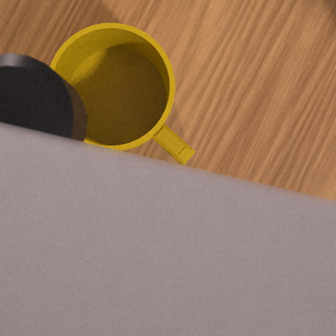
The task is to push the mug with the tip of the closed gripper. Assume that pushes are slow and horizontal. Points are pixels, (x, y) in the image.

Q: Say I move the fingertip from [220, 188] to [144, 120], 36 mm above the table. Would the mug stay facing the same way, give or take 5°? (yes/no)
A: yes
